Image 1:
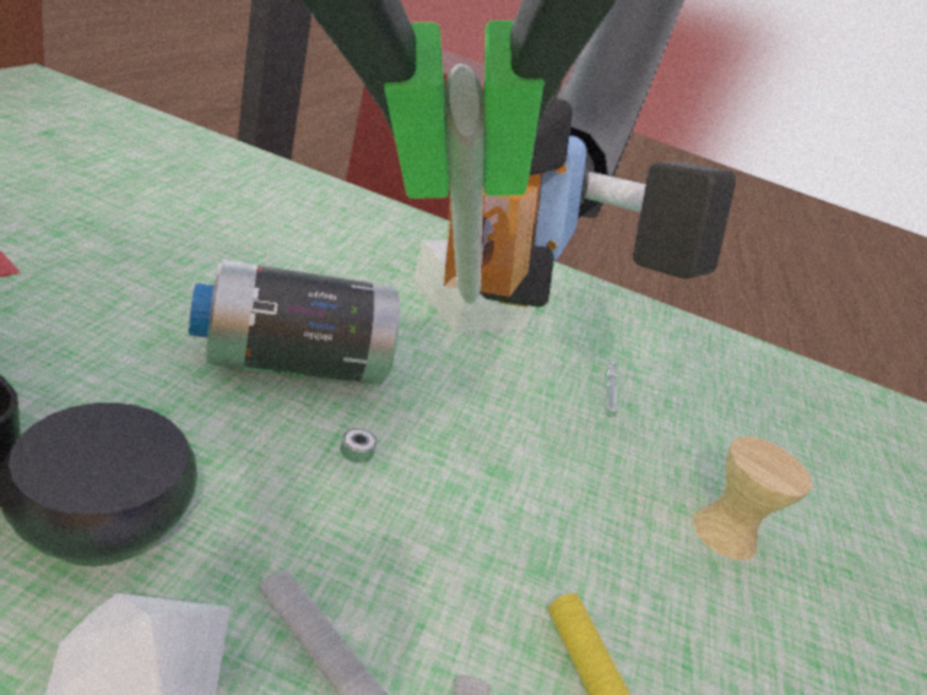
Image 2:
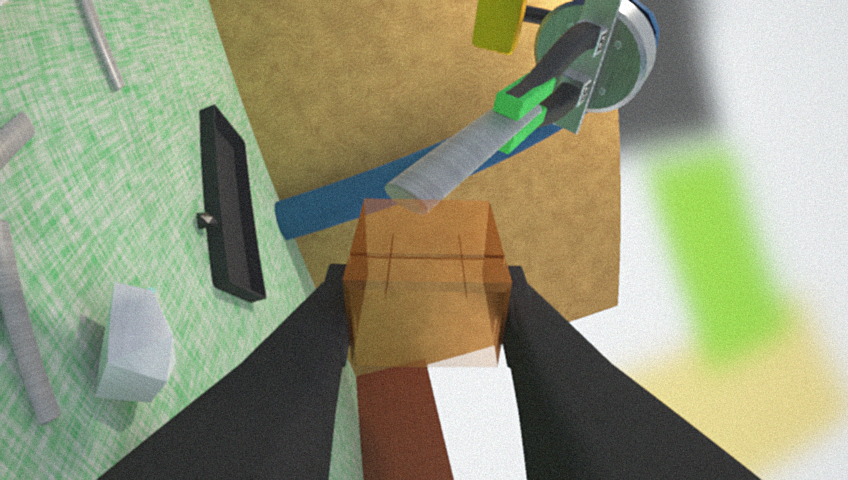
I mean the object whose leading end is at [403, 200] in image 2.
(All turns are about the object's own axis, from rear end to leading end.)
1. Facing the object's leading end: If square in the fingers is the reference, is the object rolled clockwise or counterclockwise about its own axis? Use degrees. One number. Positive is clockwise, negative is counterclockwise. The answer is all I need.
4
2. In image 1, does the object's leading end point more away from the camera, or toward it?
away
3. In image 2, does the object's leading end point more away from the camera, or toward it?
toward
